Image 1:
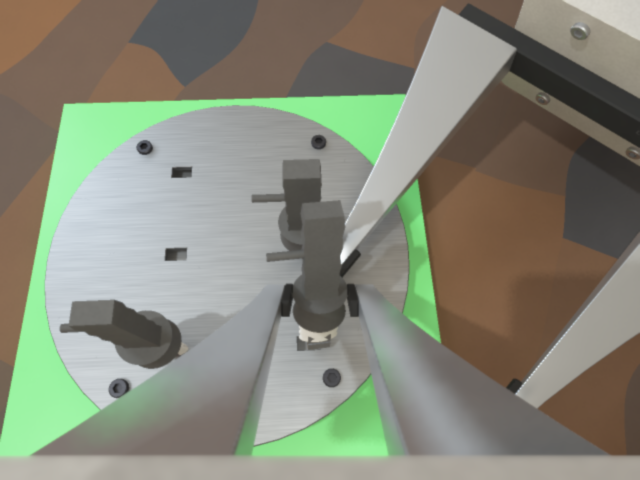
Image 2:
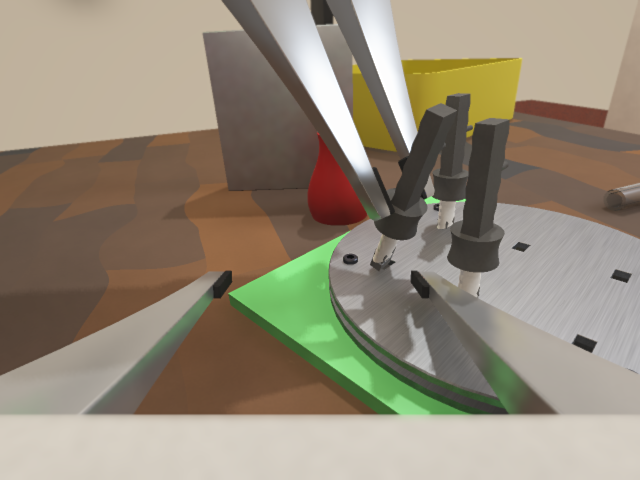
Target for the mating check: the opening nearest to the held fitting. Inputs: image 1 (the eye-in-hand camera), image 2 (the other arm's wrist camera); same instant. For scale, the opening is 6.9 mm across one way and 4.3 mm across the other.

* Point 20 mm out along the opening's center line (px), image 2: (386, 211)
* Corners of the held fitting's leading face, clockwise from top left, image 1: (306, 338), (327, 335), (330, 347), (307, 350)
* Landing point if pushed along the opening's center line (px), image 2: (379, 266)
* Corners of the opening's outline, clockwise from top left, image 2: (374, 265), (386, 257), (395, 261), (384, 269)
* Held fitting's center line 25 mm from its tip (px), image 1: (319, 296)
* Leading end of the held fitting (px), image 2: (379, 264)
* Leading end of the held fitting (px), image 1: (318, 342)
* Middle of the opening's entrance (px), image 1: (308, 342)
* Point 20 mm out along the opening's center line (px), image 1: (308, 331)
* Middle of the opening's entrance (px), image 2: (385, 263)

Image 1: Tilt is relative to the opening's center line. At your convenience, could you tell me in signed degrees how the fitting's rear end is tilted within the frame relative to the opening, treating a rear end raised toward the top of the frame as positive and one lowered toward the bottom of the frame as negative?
+20.1°
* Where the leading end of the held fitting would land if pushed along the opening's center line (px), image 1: (317, 343)

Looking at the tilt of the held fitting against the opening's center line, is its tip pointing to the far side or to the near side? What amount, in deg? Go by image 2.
13.3° to the far side

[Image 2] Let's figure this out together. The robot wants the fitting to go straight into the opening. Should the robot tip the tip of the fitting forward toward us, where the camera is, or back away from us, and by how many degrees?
Forward toward us, 13.3 degrees.
